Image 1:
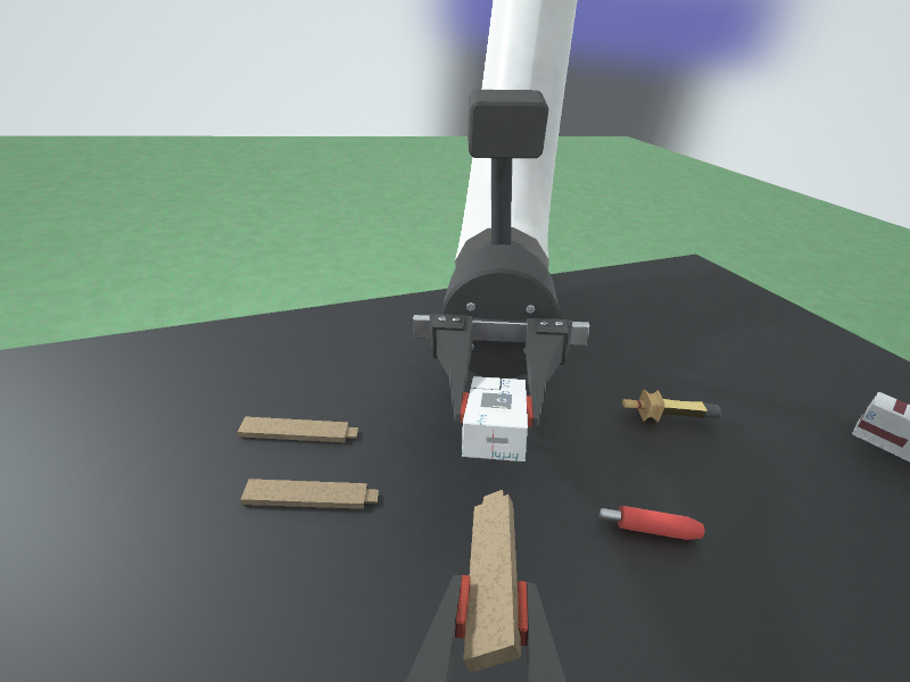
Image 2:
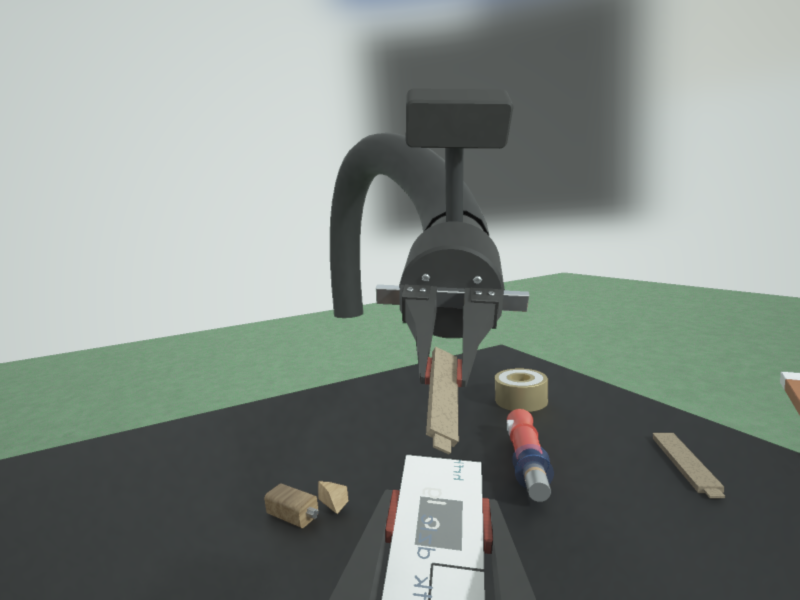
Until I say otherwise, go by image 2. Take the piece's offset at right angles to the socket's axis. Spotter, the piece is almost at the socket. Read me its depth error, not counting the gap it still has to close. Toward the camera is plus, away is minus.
-11 mm
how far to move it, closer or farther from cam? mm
closer, 11 mm
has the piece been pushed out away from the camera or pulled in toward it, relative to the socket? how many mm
pushed out away from the camera, 11 mm
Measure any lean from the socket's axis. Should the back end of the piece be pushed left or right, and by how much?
Right, 2°
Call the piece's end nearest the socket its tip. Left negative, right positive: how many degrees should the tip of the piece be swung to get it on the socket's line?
-2°
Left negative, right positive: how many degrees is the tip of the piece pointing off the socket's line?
2°
